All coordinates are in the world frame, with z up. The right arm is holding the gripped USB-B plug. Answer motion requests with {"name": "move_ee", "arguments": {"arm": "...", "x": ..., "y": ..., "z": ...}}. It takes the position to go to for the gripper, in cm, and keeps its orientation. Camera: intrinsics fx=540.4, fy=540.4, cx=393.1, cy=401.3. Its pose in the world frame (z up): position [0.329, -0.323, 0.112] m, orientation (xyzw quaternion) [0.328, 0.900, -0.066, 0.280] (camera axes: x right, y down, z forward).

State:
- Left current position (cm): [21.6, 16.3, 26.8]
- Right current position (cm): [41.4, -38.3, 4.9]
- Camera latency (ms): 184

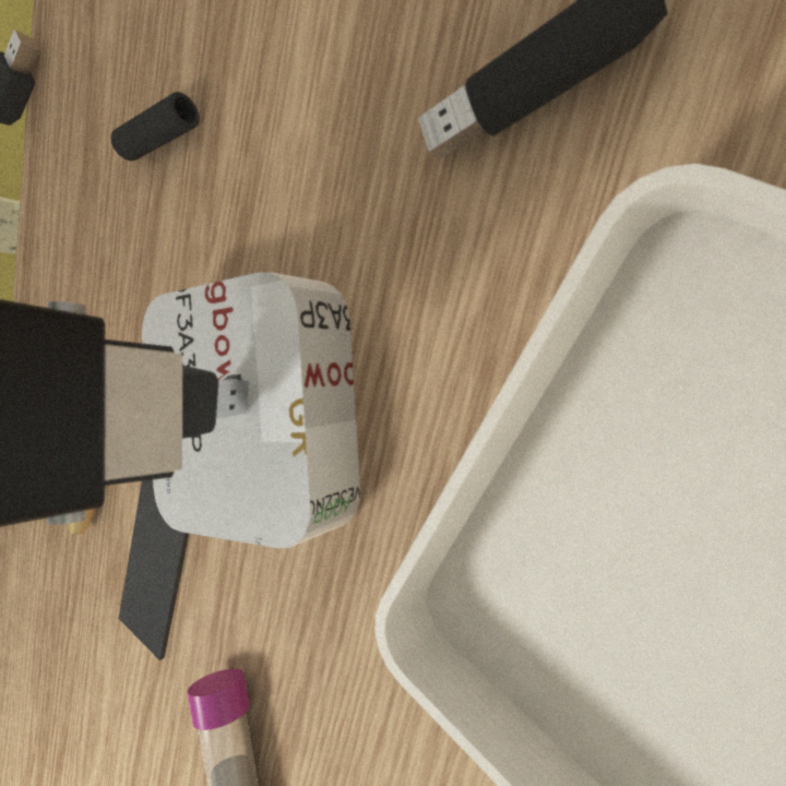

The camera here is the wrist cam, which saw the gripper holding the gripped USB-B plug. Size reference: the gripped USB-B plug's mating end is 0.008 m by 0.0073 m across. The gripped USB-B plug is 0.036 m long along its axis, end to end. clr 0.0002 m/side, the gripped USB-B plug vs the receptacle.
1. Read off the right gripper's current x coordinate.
41.4
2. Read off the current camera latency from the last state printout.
184 ms
